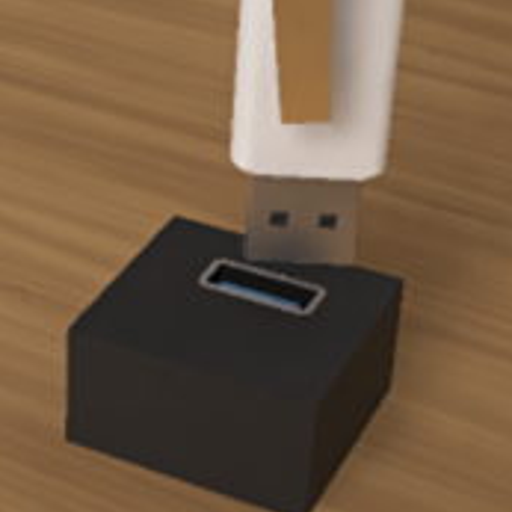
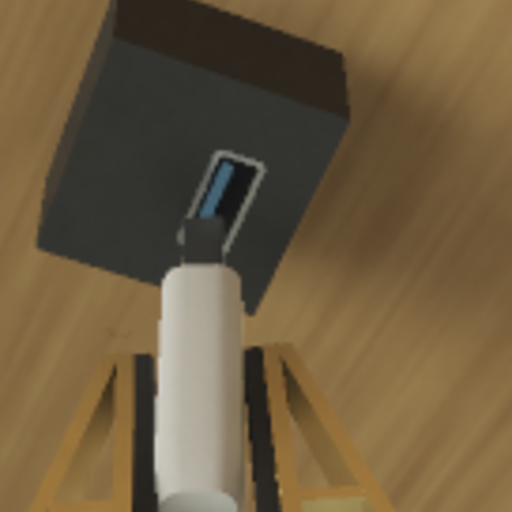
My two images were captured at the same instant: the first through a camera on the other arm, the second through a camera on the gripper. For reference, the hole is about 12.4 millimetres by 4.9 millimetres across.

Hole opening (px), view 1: (261, 286)
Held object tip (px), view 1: (298, 253)
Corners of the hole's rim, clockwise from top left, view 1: (220, 262), (320, 290), (304, 311), (203, 282)
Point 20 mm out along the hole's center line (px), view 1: (274, 132)
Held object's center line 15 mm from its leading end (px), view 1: (309, 135)
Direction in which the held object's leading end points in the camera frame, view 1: [-0.01, 0.87, 0.49]
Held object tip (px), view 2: (205, 260)
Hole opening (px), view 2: (220, 204)
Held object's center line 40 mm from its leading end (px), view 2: (201, 501)
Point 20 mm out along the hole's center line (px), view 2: (220, 307)
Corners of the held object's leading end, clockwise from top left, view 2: (182, 216), (223, 215), (226, 302), (188, 303)
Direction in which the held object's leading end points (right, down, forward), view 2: [0.00, -0.66, 0.75]
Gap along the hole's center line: 5.9 mm
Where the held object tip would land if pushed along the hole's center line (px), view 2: (205, 231)
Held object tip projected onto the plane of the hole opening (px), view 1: (294, 297)
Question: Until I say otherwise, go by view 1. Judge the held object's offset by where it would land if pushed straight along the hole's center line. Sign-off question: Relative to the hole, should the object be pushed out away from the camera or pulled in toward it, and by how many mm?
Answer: Out away from the camera, 1.7 mm
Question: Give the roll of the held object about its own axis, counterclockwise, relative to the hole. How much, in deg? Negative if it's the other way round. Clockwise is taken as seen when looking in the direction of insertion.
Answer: 23
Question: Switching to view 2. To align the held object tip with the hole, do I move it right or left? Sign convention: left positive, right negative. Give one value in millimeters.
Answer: -1.7
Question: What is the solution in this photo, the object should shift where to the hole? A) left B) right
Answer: B
